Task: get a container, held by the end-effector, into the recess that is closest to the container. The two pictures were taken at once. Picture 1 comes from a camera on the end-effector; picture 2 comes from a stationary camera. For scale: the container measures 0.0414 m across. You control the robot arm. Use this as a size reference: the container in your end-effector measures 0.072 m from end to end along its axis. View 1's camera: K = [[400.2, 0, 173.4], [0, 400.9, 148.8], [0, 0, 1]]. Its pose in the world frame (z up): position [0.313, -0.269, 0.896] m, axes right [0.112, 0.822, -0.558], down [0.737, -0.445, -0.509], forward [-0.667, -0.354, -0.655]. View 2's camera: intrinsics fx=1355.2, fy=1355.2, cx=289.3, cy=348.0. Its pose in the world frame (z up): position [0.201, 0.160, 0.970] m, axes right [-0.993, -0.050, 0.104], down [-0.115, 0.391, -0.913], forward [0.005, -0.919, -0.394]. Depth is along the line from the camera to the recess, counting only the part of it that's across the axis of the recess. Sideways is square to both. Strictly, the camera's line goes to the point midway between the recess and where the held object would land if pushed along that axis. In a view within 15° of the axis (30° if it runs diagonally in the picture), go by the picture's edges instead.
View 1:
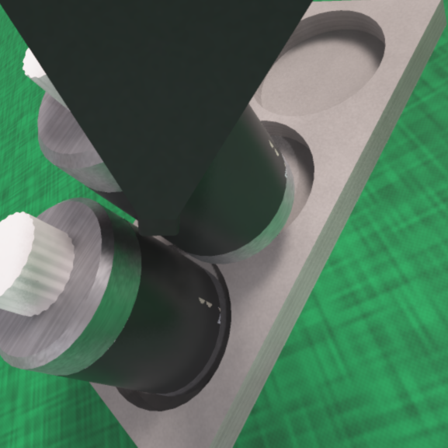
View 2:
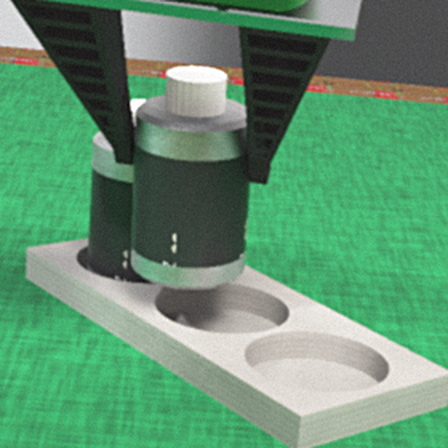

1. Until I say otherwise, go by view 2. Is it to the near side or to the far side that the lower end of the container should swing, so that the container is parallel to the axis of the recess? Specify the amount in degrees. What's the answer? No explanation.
Near side, 2°
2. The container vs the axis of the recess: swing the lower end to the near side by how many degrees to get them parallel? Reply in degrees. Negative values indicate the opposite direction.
2
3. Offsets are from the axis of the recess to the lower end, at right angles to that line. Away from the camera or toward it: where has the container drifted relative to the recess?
Away from it
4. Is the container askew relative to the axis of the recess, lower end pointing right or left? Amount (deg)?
Right, 2°
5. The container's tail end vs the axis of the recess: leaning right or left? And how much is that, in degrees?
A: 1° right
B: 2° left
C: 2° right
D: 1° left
B
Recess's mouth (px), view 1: (242, 180)
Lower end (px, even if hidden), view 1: (229, 199)
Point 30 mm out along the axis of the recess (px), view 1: (197, 134)
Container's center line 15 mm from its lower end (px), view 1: (207, 177)
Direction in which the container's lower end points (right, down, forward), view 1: [0.52, 0.51, 0.69]
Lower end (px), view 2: (187, 269)
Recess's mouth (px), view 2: (222, 306)
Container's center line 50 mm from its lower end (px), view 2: (193, 137)
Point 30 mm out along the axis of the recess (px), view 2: (229, 229)
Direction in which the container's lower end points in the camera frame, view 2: [-0.07, 0.90, 0.44]
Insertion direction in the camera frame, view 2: [-0.10, 0.91, 0.39]
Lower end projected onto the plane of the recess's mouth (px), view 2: (185, 300)
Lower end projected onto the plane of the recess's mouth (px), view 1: (247, 215)
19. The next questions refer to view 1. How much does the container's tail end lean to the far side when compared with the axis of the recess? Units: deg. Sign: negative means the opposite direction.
-3
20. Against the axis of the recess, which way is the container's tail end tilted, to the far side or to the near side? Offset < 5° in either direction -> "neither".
neither
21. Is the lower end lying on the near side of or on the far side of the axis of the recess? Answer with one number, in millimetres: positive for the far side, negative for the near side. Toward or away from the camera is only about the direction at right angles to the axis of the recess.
-12.0
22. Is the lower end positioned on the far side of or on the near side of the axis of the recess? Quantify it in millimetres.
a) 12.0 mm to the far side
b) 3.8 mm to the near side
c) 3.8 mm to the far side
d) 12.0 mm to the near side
d
